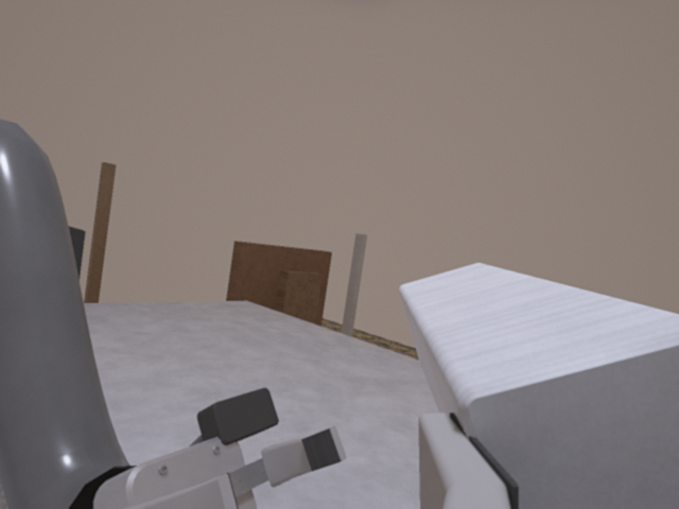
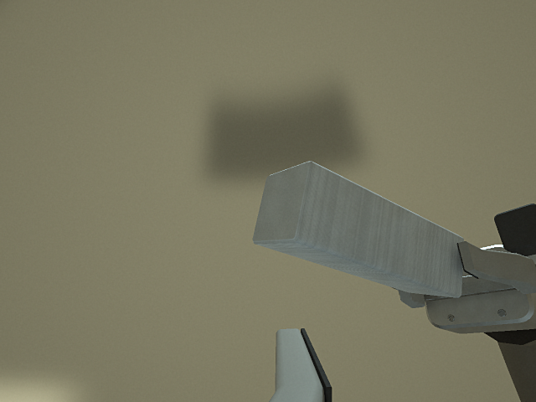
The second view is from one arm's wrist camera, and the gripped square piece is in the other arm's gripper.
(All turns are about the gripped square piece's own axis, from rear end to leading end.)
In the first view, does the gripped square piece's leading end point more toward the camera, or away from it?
Away

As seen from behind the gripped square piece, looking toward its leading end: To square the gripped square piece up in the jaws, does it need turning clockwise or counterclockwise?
Clockwise

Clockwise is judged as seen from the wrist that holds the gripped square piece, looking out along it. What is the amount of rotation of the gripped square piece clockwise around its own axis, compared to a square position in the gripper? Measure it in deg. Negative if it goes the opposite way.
-15.8

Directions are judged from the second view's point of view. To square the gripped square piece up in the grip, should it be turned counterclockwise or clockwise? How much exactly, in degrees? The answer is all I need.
Counterclockwise, 15.8°

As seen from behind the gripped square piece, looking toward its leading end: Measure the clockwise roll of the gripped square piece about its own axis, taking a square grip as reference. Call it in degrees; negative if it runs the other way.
-15.8
